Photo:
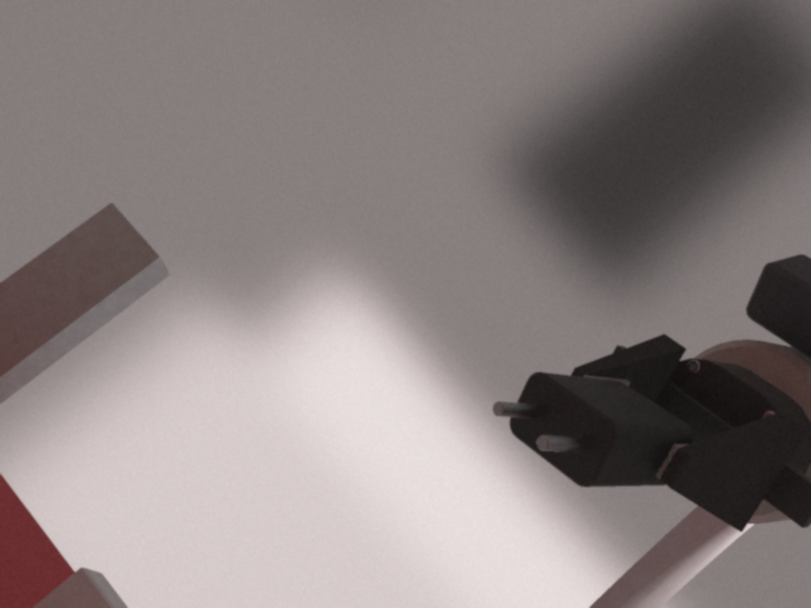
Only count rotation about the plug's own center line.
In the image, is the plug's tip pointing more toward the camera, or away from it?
toward
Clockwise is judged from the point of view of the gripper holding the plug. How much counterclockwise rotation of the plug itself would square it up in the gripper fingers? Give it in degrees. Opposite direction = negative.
4
